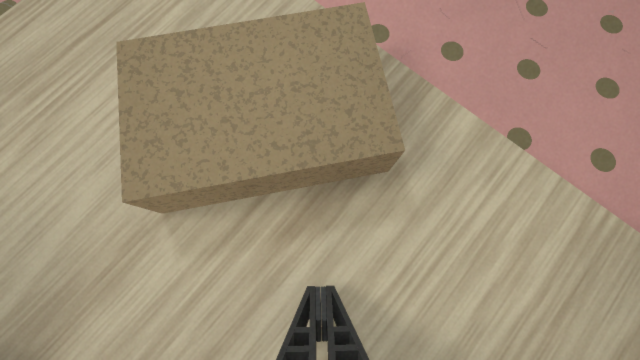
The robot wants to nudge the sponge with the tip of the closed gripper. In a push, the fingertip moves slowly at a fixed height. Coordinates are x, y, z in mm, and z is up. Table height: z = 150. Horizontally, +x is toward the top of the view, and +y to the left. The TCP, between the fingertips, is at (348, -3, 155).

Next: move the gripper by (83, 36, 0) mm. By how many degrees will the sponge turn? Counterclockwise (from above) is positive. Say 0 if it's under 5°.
-17
